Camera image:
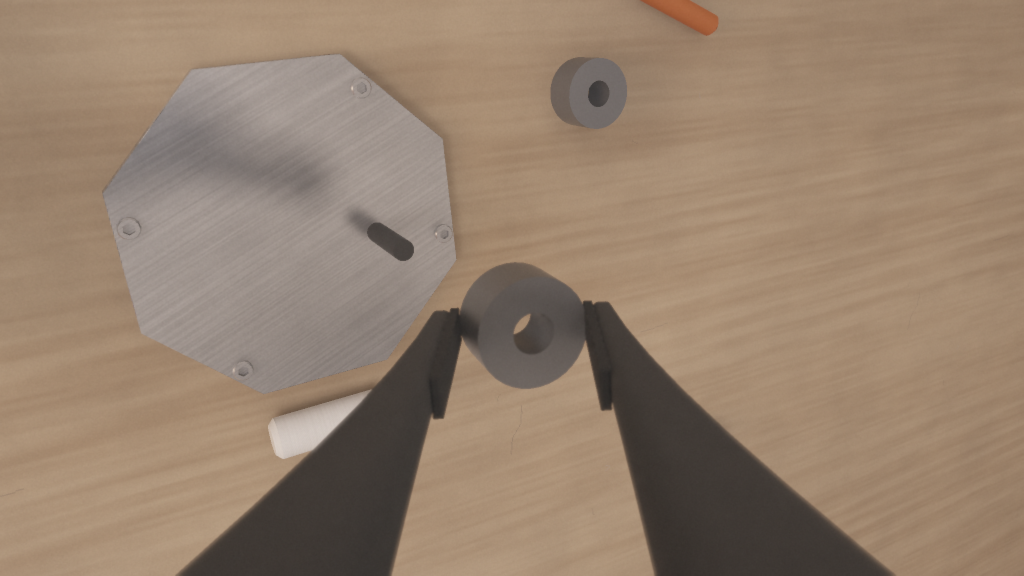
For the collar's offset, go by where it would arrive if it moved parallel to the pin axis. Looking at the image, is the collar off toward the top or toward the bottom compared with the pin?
It's off toward the top of the image.

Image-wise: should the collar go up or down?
Down

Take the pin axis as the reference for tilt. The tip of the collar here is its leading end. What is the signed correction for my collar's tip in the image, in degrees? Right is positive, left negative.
-7°

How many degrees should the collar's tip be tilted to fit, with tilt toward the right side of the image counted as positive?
-7°
